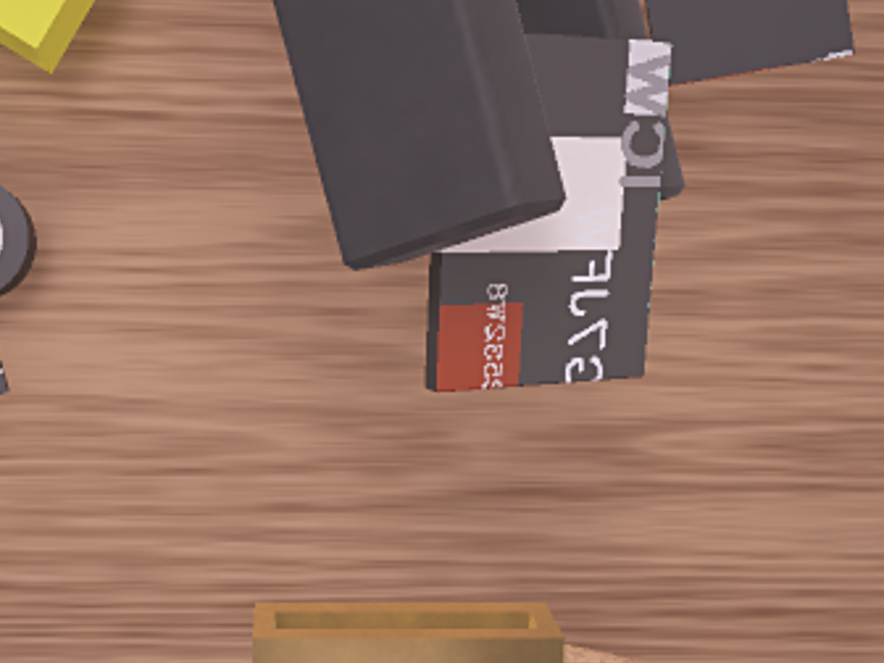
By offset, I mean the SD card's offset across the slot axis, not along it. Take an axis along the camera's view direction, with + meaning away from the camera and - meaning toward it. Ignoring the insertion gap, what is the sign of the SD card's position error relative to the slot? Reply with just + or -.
+
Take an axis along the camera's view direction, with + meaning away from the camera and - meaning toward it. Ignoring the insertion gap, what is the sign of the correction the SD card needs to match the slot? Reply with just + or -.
-
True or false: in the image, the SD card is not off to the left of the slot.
True
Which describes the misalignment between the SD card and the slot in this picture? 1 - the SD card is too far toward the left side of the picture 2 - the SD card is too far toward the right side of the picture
2
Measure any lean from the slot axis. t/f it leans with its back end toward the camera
false
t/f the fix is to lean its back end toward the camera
true
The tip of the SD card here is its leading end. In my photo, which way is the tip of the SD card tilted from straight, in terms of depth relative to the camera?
Toward the camera
